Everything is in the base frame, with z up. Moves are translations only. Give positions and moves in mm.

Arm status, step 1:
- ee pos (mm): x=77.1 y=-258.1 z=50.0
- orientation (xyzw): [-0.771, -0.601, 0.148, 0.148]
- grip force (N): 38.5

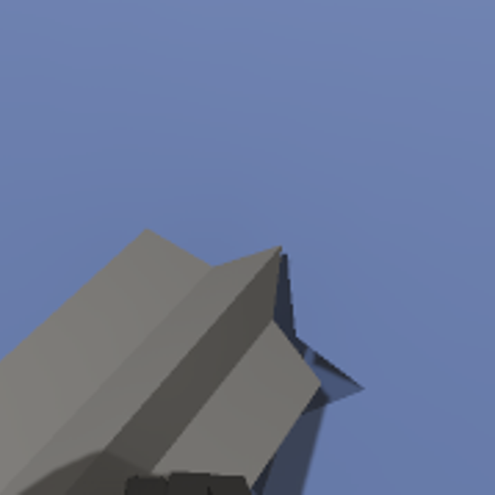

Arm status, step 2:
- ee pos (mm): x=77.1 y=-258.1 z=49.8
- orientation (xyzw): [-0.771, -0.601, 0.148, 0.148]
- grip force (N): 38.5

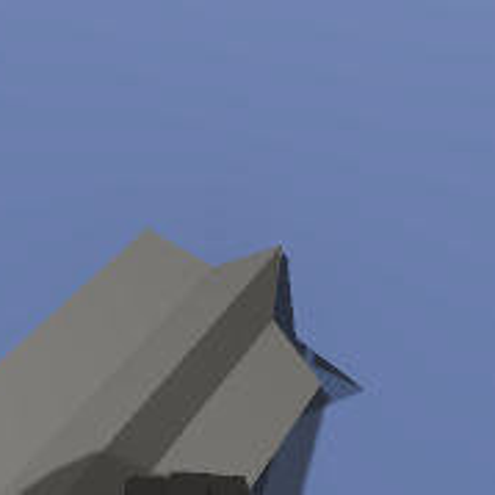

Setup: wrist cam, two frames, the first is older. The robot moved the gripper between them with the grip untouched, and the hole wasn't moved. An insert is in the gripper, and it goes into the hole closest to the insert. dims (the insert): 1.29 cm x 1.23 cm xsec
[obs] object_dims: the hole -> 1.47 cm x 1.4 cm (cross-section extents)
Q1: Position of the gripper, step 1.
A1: x=77.1 y=-258.1 z=50.0
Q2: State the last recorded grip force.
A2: 38.5 N
